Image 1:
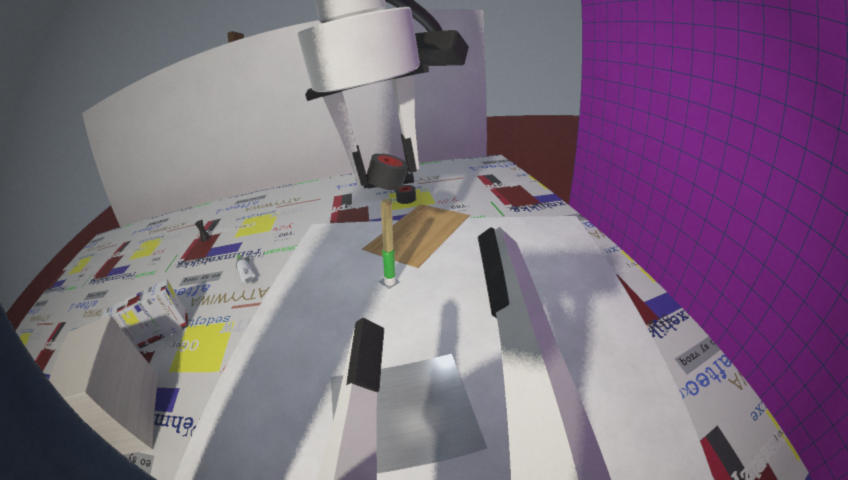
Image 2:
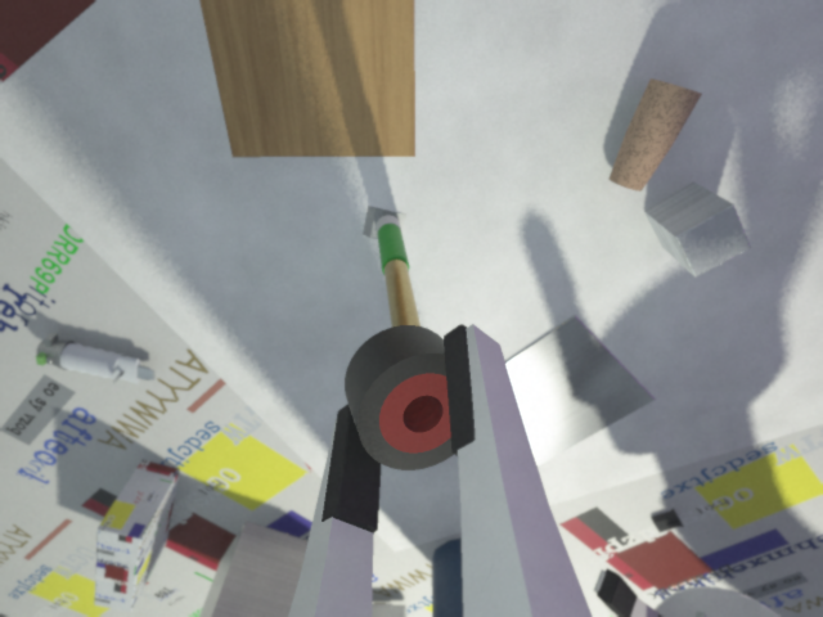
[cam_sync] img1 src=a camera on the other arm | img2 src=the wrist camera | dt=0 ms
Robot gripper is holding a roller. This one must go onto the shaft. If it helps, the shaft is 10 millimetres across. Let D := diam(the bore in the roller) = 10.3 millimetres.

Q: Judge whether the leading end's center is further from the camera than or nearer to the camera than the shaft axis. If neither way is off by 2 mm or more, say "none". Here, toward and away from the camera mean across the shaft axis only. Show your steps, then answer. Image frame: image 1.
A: Image 1: leading end at (384, 181), shaft at (386, 200)
Image 2: leading end at (401, 377), shaft at (410, 351)
Let g be the gap along the axis, d the offset away from image 1's camera, and s the offset to the right in image 1
s ≈ -1.0 mm
In image 1 it looks 16.7 mm out along the axis: 0.86 g + 0.51 d = 16.7
In image 2 it looks 6.6 mm out along the axis: 0.64 g - 0.66 d - 0.4 s = 6.6
Solving: g = 15.9 mm, d = 6.0 mm
Final answer: Further

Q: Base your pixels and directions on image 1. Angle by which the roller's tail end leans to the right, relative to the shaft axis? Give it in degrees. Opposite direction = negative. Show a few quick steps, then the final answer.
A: Leading end at (384, 181)
10 mm back along its center line: (387, 171)
If it were straight, that would be at (383, 171)
The difference has a component of 3.5 px to the right
At about 1.19 px/mm, that's 3.5 / 1.19 = 2.9 mm
Its tail end leans asin(2.9 / 10) = 17° that way, so its leading end points to the left
Final answer: +17

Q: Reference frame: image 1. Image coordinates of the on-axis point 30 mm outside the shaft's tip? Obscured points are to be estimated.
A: (384, 169)

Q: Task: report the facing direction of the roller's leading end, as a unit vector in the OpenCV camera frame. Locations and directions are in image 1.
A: [-0.31, 0.80, 0.51]

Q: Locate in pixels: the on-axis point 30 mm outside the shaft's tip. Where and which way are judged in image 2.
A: (423, 423)

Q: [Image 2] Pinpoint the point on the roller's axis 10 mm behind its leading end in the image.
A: (411, 395)

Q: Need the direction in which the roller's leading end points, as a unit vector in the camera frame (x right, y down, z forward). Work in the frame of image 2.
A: [-0.30, -0.32, 0.90]

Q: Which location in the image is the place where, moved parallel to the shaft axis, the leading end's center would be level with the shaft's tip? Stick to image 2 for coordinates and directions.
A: (396, 343)

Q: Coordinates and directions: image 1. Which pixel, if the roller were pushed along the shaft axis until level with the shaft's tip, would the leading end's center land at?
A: (384, 197)

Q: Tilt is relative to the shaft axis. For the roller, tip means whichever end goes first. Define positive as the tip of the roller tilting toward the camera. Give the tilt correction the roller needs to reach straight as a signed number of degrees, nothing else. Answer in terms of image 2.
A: 12

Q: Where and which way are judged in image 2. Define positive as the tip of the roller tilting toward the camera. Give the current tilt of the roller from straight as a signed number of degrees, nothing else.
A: -12

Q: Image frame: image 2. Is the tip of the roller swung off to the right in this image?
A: No.

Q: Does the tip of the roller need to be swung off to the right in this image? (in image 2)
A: Yes.
